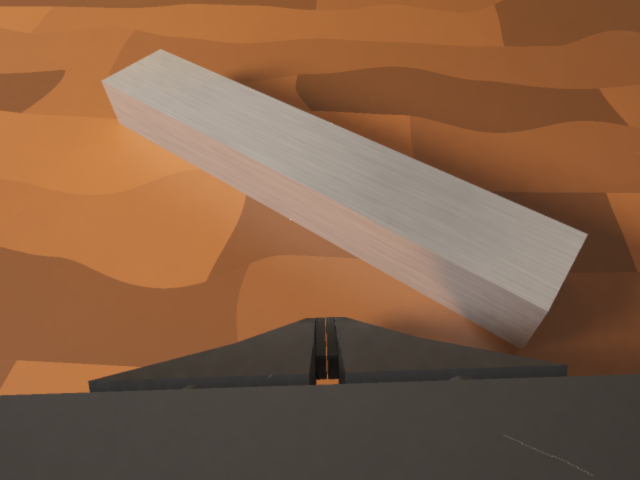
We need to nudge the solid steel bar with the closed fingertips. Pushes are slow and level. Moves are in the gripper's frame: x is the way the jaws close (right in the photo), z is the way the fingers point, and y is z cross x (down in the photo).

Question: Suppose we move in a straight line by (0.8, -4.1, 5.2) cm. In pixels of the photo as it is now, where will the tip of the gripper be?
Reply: (341, 159)

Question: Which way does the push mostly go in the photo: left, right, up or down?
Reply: up

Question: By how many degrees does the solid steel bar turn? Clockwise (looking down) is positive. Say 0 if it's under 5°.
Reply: -18
